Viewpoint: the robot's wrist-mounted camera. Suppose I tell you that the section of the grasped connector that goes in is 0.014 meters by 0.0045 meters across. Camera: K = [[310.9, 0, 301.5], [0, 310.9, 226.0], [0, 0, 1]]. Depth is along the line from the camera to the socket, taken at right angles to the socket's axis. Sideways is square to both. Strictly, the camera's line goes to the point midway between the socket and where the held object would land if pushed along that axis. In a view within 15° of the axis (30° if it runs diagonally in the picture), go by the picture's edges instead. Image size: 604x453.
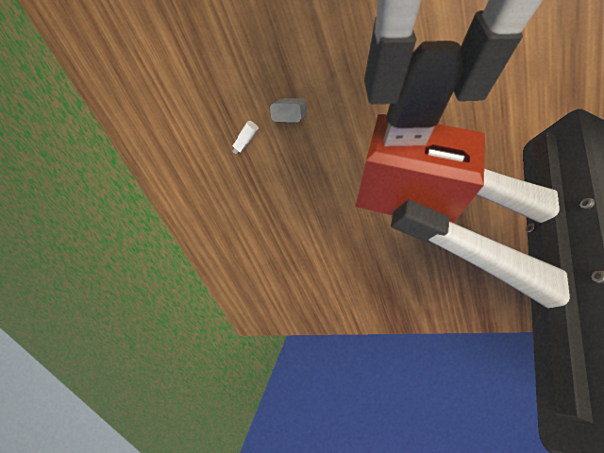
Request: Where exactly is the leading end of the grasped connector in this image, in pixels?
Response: (403, 141)

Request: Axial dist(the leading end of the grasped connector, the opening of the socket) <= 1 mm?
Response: Yes

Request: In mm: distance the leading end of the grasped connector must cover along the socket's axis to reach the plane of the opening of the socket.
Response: 0.9 mm

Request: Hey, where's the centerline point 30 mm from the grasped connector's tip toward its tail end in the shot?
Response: (437, 55)

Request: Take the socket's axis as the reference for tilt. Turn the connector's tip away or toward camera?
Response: away

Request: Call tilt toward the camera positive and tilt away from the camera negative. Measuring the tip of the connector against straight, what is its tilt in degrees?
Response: +2°

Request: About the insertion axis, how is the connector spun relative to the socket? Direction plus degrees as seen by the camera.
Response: CCW 19°

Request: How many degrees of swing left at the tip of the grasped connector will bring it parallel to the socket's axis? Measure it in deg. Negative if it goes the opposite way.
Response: -1

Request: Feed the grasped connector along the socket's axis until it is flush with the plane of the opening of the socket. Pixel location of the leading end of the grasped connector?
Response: (402, 143)

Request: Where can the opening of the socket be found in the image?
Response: (447, 152)

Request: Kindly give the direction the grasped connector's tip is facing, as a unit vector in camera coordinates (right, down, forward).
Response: [-0.01, 0.51, 0.86]
